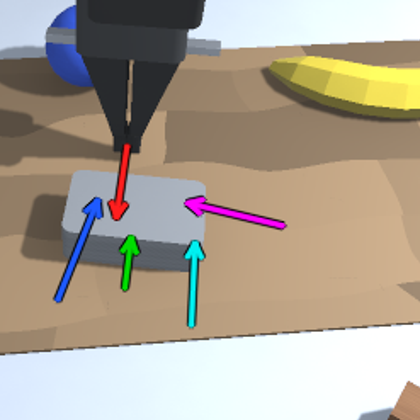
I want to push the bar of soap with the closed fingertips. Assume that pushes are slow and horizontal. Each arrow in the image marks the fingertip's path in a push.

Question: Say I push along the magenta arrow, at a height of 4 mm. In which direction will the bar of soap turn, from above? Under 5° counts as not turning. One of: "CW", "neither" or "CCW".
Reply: CCW
